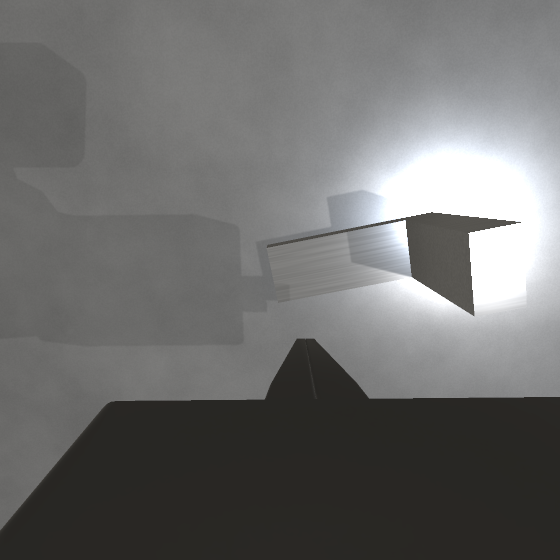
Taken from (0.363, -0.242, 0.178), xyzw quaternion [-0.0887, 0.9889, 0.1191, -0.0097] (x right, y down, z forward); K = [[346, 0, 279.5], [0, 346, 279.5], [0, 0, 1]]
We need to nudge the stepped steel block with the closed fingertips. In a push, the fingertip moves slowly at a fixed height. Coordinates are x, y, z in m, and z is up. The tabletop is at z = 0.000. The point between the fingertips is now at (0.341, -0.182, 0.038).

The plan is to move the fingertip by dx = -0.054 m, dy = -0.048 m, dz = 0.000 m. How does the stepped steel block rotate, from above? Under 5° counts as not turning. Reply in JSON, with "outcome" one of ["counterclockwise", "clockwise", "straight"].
{"outcome": "counterclockwise"}

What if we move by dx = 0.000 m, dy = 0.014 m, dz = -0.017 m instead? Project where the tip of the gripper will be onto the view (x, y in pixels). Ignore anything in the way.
(297, 355)

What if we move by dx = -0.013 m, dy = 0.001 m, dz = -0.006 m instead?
(332, 344)

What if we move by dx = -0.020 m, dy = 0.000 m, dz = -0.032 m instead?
(337, 324)
